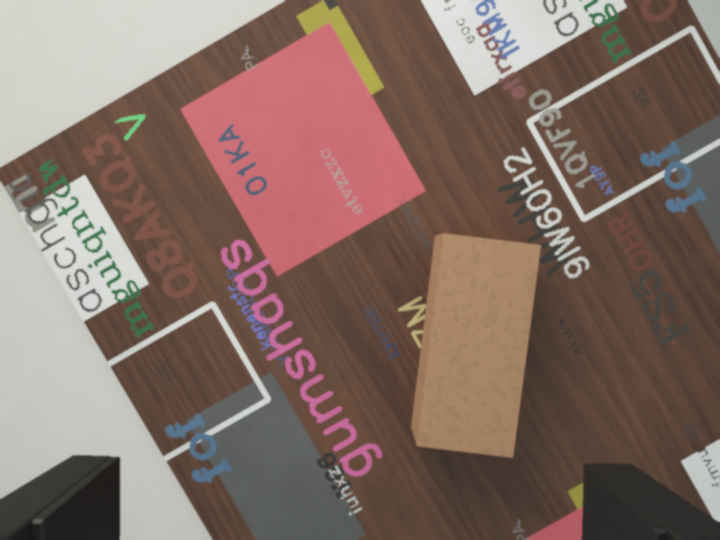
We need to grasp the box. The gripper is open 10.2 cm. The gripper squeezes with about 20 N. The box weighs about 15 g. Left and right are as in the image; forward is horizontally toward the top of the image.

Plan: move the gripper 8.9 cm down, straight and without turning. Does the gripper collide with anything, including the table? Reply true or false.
true

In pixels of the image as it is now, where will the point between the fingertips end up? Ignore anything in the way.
(355, 395)

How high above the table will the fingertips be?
0.5 cm
